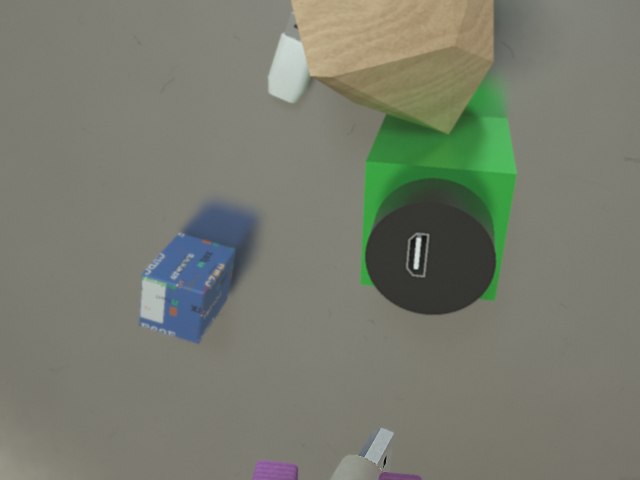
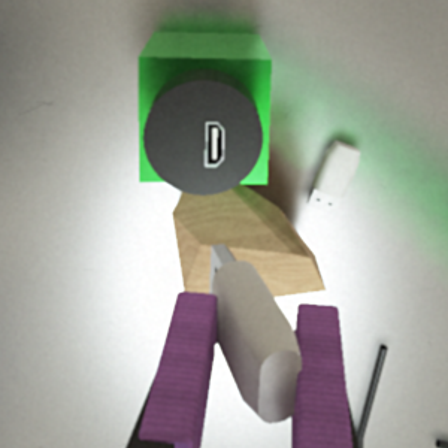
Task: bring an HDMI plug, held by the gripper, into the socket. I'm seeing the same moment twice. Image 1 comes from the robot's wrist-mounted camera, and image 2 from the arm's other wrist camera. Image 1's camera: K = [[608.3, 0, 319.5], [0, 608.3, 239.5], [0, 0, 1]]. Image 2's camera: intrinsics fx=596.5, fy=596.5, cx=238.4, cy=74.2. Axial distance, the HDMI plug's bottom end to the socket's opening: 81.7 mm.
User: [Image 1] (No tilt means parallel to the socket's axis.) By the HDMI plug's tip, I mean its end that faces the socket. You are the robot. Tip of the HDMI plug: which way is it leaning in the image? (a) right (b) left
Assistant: a
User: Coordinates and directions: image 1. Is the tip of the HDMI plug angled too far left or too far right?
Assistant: Too far right
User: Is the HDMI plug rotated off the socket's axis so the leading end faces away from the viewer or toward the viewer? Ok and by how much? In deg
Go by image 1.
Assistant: Toward, 2°
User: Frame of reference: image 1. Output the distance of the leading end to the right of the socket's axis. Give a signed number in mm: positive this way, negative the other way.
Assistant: -0.7
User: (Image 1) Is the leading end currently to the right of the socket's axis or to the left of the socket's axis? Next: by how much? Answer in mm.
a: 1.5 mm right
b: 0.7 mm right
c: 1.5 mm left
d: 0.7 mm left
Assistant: d
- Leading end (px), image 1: (381, 452)
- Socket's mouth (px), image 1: (417, 254)
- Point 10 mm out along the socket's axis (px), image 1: (414, 271)
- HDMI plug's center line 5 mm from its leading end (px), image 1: (371, 470)
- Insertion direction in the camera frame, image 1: [0.22, -0.46, 0.86]
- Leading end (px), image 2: (220, 274)
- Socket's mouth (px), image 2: (214, 144)
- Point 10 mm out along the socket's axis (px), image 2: (214, 154)
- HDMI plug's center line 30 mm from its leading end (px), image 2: (271, 371)
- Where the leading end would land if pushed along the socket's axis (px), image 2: (217, 143)
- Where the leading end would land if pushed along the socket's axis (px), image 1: (414, 255)
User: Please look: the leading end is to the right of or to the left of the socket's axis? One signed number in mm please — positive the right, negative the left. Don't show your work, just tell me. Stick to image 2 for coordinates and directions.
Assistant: 0.8
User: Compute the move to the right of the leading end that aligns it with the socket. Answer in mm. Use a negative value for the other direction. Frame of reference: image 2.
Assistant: -0.8
